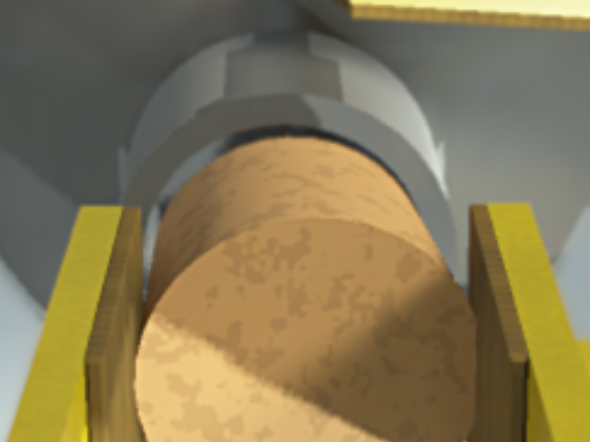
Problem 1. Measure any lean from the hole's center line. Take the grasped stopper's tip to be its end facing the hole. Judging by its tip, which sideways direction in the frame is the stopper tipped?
Left
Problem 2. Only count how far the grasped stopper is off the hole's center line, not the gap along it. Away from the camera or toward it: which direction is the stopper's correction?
Away from the camera.
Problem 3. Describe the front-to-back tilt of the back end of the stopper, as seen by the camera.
Leaning away from the camera
